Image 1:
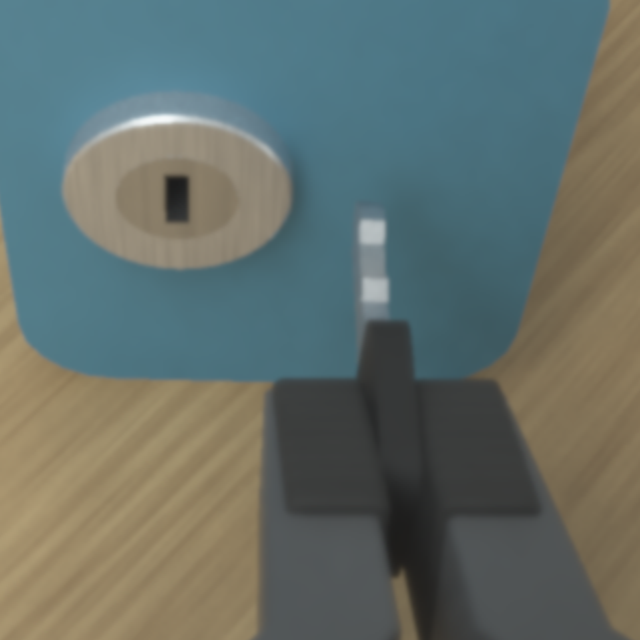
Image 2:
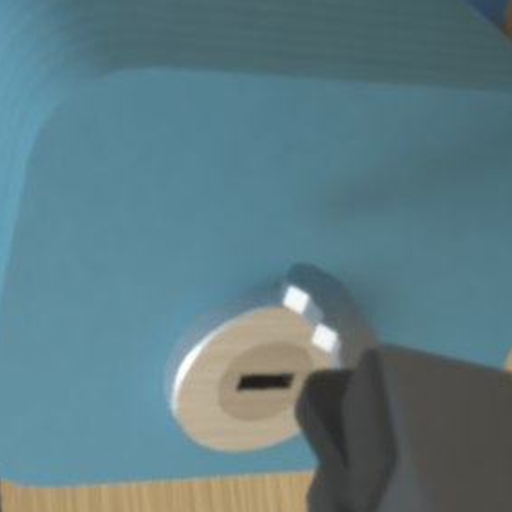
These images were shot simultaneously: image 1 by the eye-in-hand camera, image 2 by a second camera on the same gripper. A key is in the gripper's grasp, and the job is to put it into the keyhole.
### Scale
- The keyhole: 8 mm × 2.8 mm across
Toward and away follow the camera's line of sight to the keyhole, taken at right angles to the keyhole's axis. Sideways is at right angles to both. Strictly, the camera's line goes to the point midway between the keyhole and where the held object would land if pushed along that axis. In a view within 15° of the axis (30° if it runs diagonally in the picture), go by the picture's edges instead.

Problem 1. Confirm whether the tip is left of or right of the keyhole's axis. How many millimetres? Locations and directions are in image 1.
Right, 20.6 mm
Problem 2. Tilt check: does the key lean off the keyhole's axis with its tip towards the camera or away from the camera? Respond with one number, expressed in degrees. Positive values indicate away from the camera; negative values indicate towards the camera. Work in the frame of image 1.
1
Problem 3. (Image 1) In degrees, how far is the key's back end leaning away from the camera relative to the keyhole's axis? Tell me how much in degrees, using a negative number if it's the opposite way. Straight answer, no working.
-1
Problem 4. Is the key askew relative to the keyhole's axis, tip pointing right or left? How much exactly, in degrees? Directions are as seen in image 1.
0 deg
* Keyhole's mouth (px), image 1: (177, 199)
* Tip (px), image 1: (366, 208)
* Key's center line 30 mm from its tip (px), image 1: (382, 448)
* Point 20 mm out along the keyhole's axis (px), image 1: (170, 347)
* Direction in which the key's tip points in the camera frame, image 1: [0.05, -0.76, 0.64]
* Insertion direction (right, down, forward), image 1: [0.05, -0.77, 0.63]
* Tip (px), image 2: (298, 271)
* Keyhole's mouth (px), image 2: (265, 381)
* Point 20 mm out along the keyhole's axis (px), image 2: (325, 490)
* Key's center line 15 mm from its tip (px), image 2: (347, 350)
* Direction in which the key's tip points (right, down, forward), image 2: [-0.31, -0.58, 0.75]
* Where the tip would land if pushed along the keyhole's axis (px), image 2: (287, 254)
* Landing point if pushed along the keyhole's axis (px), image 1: (365, 183)
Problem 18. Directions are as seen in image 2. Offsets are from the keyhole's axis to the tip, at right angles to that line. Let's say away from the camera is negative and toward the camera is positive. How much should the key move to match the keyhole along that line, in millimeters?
-17.7 mm
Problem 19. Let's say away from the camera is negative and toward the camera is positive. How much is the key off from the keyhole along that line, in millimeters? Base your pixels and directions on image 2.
+17.7 mm
